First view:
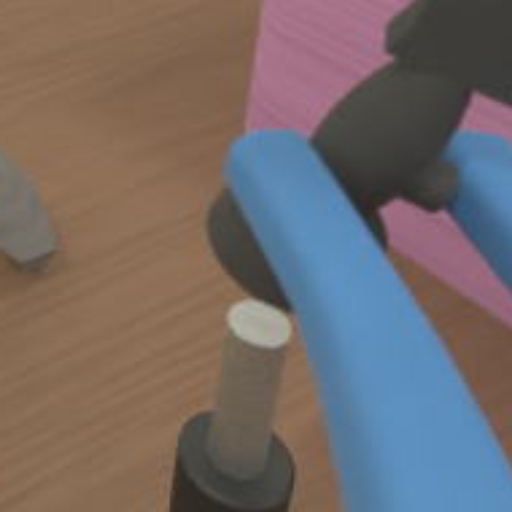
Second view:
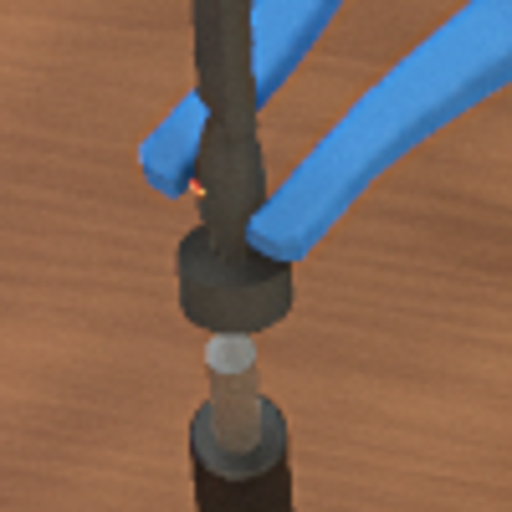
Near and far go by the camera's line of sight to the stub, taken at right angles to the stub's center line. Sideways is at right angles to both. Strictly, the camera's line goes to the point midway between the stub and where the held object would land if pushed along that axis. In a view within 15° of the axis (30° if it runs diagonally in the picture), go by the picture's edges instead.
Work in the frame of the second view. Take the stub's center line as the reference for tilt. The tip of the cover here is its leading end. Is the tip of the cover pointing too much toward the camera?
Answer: Yes

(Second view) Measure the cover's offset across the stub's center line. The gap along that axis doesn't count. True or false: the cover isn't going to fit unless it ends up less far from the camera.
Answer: True

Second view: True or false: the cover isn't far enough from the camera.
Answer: False

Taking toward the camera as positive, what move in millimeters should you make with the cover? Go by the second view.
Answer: 1 mm

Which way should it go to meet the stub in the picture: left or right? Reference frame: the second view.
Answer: Left

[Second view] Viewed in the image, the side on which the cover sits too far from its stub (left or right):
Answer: Right
